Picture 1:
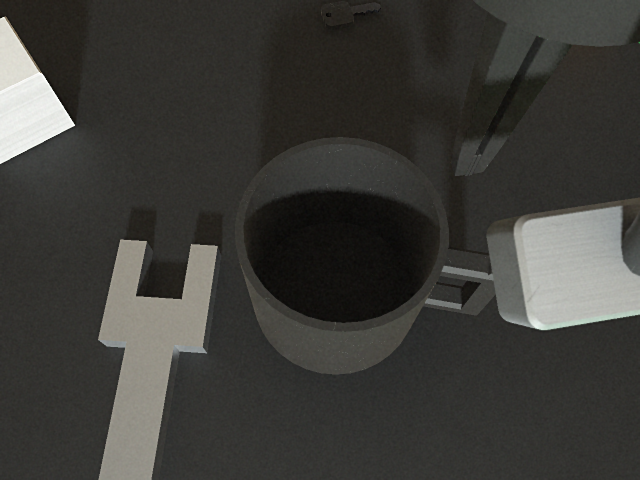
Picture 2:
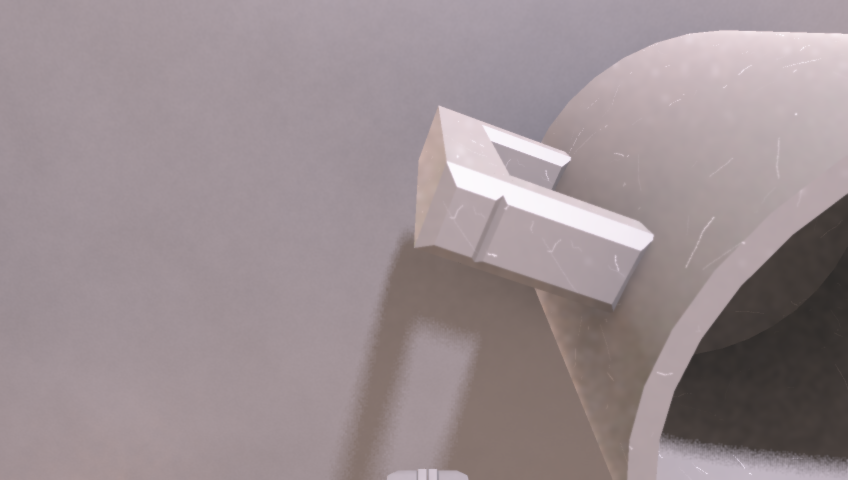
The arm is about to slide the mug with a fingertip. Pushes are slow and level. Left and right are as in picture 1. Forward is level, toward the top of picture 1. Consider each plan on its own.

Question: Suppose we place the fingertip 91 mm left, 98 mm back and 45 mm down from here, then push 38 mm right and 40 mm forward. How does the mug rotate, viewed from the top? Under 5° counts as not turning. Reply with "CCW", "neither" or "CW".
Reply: CCW

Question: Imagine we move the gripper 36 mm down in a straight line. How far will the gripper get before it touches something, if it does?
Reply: All the way

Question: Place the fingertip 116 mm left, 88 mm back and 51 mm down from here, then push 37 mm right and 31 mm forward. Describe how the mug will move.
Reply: It slides along with almost no turn.

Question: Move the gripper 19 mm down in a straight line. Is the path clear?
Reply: Yes

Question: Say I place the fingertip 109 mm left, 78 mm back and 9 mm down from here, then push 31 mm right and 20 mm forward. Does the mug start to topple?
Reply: No.

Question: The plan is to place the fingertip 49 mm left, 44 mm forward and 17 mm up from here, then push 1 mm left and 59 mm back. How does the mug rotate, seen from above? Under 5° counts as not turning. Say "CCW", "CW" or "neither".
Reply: neither

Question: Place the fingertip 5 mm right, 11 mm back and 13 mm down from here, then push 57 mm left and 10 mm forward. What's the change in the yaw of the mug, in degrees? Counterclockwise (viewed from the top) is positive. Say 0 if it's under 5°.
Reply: 21

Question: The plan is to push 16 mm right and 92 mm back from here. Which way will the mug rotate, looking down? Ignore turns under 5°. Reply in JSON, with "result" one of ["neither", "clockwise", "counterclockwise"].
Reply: {"result": "clockwise"}

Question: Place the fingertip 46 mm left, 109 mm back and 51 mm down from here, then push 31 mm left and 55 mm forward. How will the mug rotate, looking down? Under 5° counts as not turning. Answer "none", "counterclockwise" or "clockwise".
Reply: clockwise

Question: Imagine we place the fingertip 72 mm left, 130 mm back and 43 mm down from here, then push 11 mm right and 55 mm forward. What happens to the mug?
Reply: It slides along with almost no turn.
